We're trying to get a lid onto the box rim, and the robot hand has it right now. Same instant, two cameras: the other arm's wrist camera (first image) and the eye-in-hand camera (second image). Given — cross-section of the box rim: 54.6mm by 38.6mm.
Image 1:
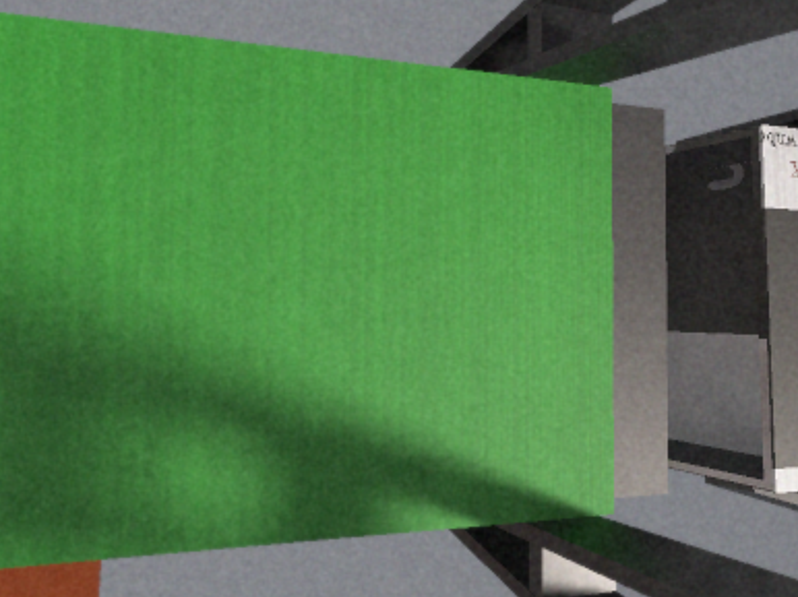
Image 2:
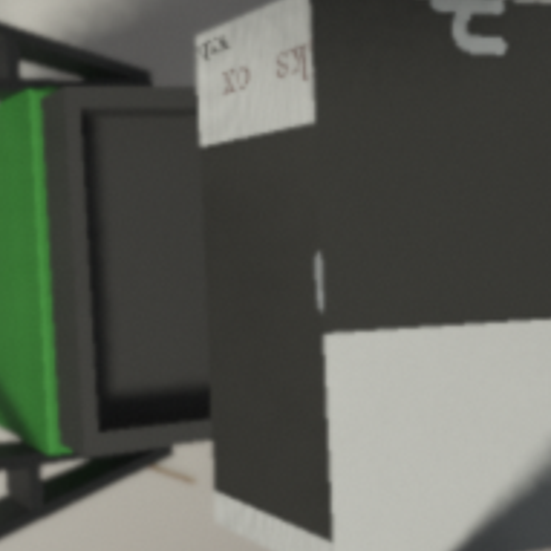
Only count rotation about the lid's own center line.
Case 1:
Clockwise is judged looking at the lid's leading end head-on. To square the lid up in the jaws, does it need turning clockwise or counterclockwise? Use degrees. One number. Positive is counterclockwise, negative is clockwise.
3.1
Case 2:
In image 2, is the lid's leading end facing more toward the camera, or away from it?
away
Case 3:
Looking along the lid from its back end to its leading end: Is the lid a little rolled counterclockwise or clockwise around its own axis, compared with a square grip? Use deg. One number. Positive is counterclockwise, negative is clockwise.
3.1
